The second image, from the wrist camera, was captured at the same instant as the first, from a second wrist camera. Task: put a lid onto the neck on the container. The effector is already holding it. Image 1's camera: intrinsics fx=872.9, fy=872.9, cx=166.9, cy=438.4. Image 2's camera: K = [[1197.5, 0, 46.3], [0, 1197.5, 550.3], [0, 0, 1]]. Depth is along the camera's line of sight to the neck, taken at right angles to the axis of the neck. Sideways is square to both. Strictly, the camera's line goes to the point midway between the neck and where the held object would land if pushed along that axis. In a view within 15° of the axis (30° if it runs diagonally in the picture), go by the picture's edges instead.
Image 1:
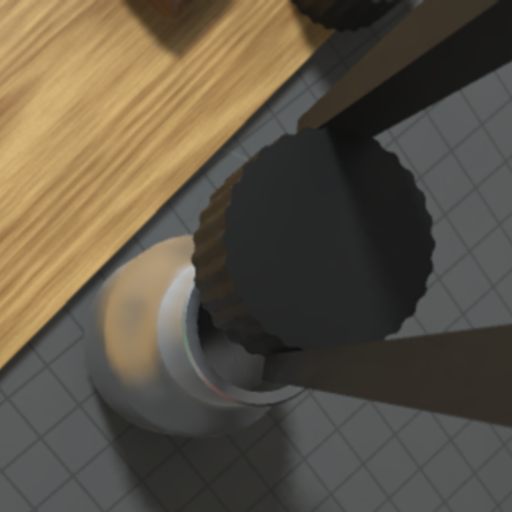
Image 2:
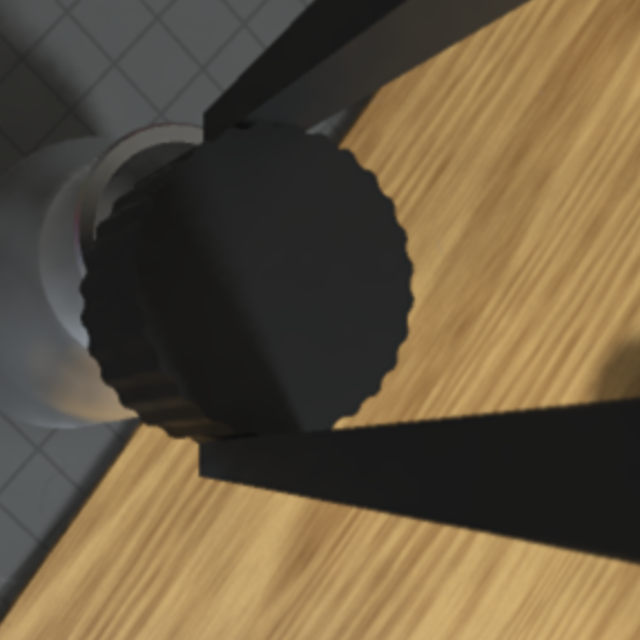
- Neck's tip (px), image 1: [261, 324]
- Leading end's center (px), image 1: [289, 261]
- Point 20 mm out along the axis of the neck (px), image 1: [305, 315]
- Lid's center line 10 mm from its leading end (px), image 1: [311, 251]
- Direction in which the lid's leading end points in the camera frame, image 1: [-0.24, -0.03, 0.97]
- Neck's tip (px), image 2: [183, 236]
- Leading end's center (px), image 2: [210, 304]
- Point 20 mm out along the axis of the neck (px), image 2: [245, 203]
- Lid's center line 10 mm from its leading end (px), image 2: [246, 293]
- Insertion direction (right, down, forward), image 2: [-0.27, -0.05, 0.96]
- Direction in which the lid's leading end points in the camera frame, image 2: [-0.31, -0.06, 0.95]
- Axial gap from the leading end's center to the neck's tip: 9.7 mm
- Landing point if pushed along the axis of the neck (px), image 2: [182, 314]
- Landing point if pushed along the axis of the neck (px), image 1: [268, 268]
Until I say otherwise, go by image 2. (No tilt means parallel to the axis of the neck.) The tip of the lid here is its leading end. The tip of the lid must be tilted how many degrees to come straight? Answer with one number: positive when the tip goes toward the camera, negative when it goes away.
-2°
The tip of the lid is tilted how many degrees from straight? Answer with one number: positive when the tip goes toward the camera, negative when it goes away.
+2°
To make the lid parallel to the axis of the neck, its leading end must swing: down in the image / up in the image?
Down
